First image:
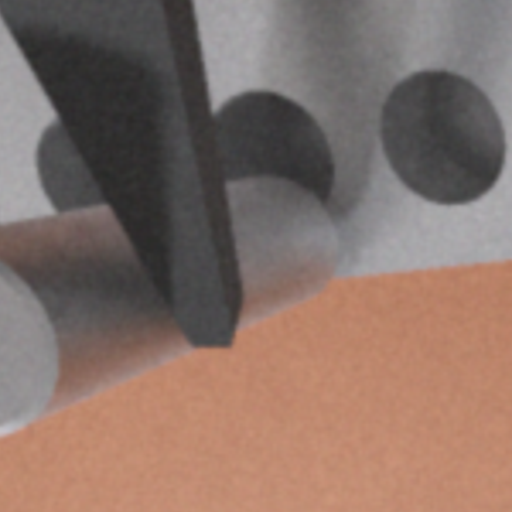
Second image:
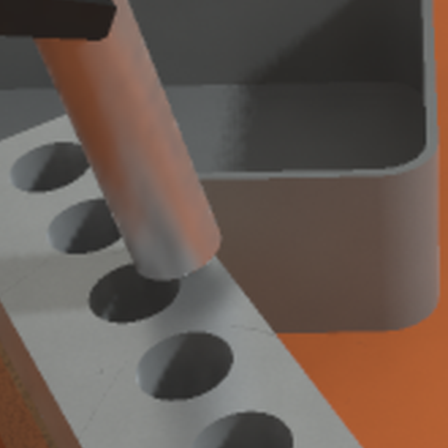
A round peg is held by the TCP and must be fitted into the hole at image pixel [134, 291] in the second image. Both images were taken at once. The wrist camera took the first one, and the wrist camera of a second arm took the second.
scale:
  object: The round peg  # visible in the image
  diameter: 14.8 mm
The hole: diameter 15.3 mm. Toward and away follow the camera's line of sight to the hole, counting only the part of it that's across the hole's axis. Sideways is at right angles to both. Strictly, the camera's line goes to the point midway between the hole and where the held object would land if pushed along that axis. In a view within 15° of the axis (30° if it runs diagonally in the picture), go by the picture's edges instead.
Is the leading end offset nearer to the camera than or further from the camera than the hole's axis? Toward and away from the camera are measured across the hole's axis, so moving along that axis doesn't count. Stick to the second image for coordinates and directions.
further
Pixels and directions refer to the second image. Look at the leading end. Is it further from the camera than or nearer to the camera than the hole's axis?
further
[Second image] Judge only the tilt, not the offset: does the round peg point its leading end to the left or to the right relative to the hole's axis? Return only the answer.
right
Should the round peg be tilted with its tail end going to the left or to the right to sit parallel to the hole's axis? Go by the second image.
right
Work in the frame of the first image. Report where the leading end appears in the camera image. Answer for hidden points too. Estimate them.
(279, 240)
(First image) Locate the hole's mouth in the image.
(270, 158)
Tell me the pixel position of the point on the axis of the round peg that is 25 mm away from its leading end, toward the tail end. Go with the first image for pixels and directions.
(205, 263)
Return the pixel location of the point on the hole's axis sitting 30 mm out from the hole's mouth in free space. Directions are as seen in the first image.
(176, 204)
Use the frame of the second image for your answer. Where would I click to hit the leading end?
(178, 252)
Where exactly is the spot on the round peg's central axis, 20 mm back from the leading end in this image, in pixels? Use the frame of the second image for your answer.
(137, 155)
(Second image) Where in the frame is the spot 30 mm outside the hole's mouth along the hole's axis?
(88, 140)
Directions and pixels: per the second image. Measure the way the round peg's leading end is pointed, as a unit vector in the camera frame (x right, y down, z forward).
[0.26, 0.74, 0.62]
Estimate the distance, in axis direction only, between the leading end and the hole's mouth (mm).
4
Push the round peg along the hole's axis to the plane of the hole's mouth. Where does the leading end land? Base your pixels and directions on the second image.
(184, 271)
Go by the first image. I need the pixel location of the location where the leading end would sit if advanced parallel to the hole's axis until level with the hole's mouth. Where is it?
(289, 233)
